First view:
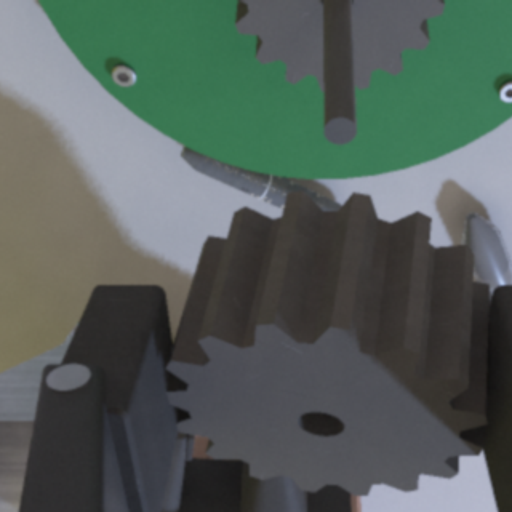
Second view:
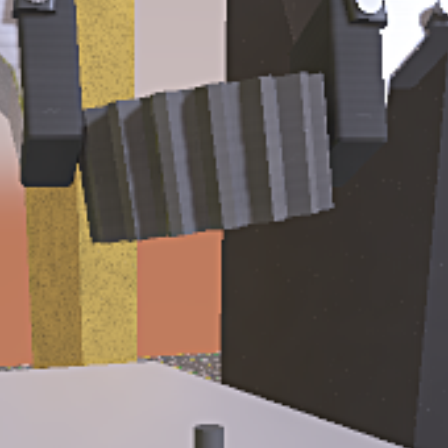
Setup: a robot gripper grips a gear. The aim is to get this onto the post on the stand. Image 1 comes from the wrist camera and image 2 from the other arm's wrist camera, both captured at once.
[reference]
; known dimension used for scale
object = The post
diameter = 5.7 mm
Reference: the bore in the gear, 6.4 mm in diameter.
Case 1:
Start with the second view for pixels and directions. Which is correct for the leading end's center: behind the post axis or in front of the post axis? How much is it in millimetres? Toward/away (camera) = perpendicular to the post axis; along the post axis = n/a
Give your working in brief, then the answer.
The second view: leading end at (210, 224), post at (209, 427)
The first view: leading end at (341, 301), post at (340, 131)
Let g be the gap along the axis, d the offset away from the second view's camera, and s the offset to the right in the second view
s ≈ -0.2 mm
In the second view it looks 36.0 mm out along the axis: 0.98 g + 0.21 d = 36.0
In the first view it looks 23.8 mm out along the axis: 0.63 g - 0.74 d + 0.21 s = 23.8
Solving: g = 36.9 mm, d = -0.8 mm
Answer: in front, 0.8 mm
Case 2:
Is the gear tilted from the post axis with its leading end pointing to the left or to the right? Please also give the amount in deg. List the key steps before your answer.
Leading end at (210, 224)
20 mm back along its center line: (196, 103)
If it were straight, that would be at (212, 101)
The difference has a component of 16.1 px to the left
At about 5.83 px/mm, that's 16.1 / 5.83 = 2.8 mm
Its rear end leans asin(2.8 / 20) = 8° that way, so its leading end points to the right
Answer: right, 8 deg
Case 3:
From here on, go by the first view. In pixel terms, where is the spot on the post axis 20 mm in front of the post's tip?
(342, 215)
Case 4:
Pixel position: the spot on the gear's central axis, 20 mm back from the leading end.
(322, 417)
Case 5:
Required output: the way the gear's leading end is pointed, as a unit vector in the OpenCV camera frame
[0.14, -0.83, 0.54]
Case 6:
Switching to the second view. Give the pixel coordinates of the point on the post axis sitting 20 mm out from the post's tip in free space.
(210, 321)
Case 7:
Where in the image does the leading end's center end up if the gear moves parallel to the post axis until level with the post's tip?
(207, 428)
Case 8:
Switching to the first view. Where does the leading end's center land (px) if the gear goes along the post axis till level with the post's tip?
(338, 134)
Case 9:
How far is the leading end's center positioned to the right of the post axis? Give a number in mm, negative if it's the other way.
-0.4
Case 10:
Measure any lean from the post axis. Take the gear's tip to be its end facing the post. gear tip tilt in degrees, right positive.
8
